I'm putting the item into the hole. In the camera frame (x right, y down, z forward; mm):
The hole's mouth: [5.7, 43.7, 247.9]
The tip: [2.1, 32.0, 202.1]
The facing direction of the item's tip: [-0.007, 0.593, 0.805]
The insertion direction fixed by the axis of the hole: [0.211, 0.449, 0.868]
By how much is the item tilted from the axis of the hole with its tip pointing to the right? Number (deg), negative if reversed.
-12

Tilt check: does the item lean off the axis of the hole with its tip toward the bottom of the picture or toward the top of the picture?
Down

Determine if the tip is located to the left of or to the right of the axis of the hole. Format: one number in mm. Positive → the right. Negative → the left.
6

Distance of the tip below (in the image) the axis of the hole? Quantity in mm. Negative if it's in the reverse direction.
11
